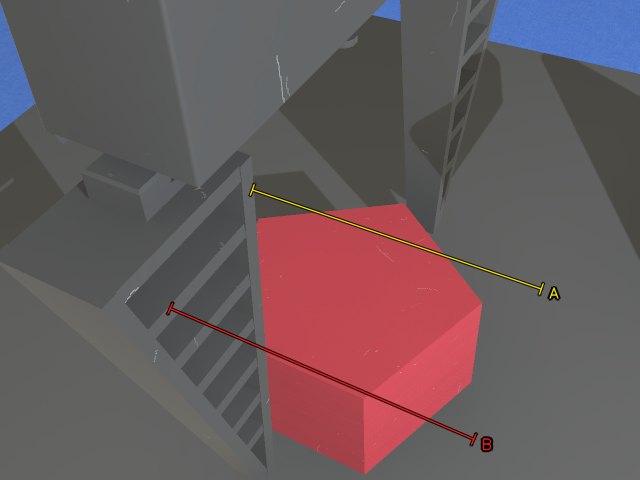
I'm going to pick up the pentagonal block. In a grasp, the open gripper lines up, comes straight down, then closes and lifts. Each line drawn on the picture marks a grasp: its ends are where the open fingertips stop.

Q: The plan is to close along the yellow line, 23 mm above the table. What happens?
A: A finger catches its edge, and pushes it aside.
